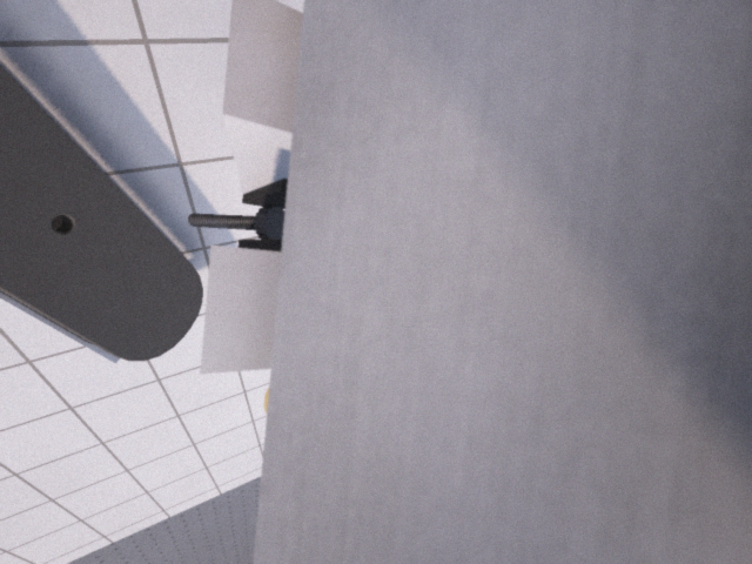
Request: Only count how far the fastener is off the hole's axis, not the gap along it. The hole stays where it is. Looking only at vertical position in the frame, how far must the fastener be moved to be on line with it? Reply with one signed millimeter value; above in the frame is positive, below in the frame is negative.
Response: -8 mm
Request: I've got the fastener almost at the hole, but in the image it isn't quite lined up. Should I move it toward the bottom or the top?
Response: bottom
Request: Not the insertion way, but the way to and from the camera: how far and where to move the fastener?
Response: 7 mm closer to the camera
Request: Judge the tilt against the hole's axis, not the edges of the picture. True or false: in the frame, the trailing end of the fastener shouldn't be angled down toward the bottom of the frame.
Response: False
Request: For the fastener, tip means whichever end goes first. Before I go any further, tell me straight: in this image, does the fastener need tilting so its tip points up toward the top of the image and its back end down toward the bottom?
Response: Yes
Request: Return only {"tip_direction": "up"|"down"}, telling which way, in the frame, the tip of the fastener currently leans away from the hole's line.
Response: {"tip_direction": "down"}
